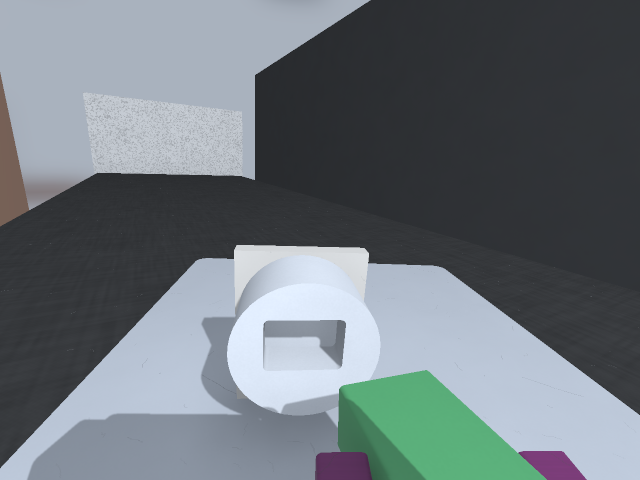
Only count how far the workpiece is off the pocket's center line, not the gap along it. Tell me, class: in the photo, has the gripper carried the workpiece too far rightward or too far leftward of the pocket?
It has carried it too far rightward.

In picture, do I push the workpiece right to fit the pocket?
No

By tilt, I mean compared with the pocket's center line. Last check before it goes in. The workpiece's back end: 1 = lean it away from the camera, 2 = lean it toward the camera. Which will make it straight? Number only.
1

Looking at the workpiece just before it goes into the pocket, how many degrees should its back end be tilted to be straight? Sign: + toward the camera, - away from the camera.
-3°

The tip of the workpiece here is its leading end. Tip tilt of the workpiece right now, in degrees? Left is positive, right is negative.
+11°

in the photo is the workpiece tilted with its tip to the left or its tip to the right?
left

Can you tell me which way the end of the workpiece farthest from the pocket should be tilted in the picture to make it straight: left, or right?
Left

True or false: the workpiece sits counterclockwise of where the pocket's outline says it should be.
True.

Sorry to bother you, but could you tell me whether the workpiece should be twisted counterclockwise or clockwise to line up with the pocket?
Clockwise

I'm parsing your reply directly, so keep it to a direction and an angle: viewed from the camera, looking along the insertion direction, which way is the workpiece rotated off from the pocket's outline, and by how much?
counterclockwise 2°

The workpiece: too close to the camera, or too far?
Too far

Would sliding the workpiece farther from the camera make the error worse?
Yes

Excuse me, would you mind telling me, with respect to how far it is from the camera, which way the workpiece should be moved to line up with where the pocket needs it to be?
Nearer the camera
